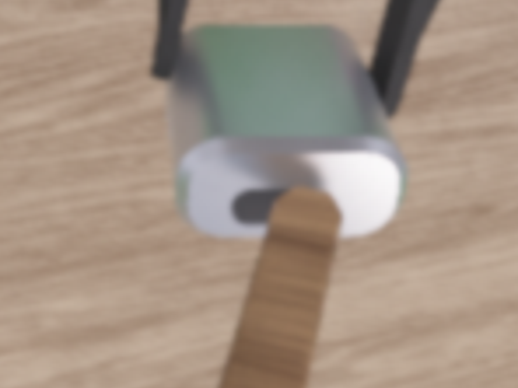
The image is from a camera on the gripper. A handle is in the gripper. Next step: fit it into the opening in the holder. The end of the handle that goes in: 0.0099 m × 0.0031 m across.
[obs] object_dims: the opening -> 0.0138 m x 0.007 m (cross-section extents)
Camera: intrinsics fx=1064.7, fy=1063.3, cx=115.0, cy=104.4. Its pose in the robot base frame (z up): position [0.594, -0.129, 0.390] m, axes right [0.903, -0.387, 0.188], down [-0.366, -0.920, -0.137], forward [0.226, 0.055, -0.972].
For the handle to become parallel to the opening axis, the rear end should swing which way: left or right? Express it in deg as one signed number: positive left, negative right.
-18
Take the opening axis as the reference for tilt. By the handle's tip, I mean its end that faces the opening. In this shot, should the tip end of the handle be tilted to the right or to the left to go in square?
It should be tilted to the left.
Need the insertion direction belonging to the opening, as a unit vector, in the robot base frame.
[0.38, 0.54, -0.75]
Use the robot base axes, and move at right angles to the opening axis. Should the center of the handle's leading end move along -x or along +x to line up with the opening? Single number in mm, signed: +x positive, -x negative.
-5
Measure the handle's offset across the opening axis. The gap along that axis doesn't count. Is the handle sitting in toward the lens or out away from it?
in
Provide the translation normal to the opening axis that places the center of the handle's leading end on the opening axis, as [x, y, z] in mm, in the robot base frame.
[-4.9, -0.6, -2.9]
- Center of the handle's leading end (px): (313, 193)
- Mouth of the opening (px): (277, 207)
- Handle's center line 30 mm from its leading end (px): (274, 341)
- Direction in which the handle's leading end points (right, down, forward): [0.30, -0.53, 0.79]
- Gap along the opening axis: 1 mm
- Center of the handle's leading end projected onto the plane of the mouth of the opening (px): (311, 189)
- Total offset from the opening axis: 6 mm
